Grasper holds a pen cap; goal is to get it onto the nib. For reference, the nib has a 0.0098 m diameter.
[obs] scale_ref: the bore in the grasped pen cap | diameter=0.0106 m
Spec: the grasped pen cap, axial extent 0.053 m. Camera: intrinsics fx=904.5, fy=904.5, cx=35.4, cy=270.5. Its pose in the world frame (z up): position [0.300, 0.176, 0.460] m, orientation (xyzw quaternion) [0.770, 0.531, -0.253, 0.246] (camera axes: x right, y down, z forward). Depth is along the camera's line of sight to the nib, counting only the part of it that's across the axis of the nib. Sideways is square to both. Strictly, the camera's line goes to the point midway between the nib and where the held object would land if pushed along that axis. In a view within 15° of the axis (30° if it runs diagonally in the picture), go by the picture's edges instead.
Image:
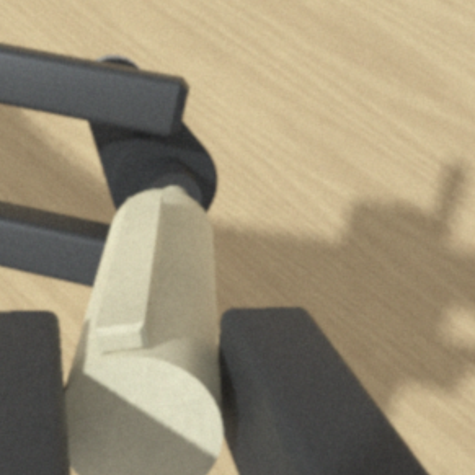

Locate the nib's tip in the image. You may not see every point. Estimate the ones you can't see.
(179, 213)
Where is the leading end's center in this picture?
(161, 237)
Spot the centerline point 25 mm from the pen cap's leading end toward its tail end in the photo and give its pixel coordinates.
(152, 306)
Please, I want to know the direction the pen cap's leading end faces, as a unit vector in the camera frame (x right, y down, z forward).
[0.17, -0.35, 0.92]
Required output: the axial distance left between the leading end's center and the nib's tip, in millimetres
7.7
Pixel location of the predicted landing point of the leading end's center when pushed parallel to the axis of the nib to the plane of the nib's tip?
(154, 221)
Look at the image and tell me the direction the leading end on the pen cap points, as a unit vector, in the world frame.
[-0.40, -0.37, -0.84]
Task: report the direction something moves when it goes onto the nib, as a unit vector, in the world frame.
[-0.45, -0.50, -0.74]
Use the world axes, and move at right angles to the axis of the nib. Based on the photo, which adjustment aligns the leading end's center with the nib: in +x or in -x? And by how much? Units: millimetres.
0.1 mm +x
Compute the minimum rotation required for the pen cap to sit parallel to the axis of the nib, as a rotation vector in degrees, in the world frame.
[-8, 5, 2]
